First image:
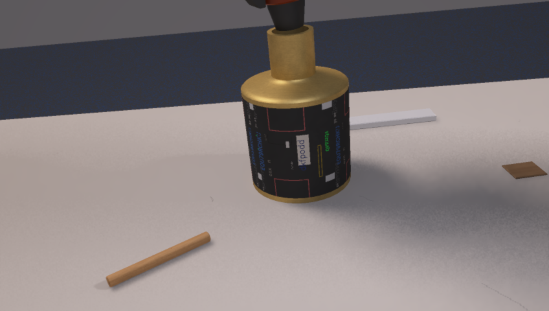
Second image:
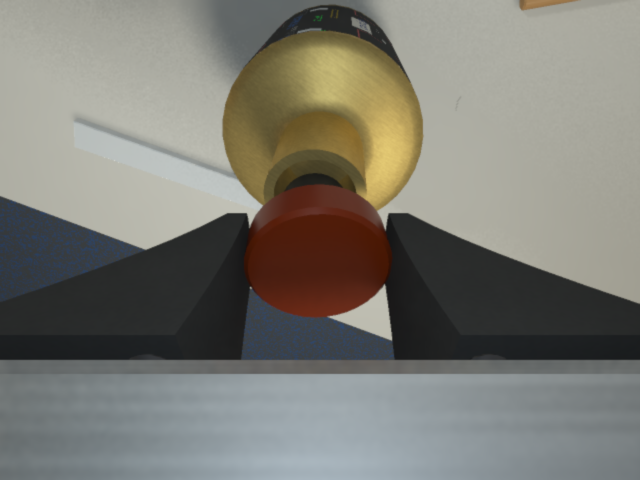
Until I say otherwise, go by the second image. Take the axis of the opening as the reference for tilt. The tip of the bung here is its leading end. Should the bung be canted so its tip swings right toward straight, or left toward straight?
Right
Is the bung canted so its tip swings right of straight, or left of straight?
Left
